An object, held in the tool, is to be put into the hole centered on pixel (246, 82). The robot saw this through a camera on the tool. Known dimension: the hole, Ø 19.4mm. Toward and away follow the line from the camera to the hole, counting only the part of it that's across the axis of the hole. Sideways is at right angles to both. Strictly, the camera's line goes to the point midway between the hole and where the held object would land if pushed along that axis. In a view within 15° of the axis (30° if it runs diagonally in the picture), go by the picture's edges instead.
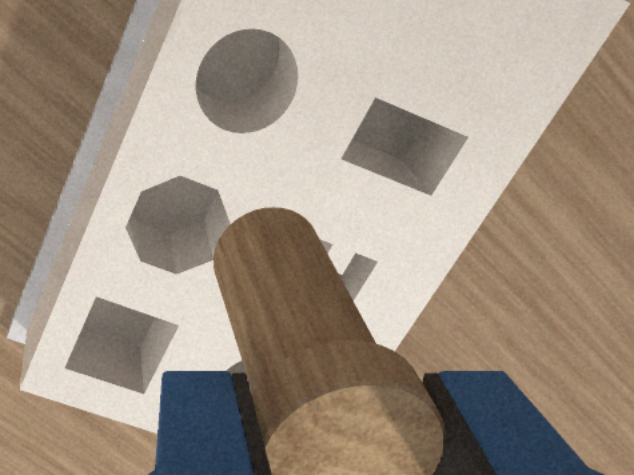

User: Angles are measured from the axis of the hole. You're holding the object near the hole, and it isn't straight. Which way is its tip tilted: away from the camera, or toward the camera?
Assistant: toward

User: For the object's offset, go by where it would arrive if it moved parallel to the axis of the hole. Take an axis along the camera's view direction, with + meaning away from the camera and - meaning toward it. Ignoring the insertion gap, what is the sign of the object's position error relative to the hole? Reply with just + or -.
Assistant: +

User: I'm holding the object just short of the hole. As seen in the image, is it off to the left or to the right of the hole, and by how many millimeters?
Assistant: To the left, 8.5 mm

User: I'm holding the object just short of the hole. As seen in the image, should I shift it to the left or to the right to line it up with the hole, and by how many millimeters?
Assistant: To the right, 8.5 mm
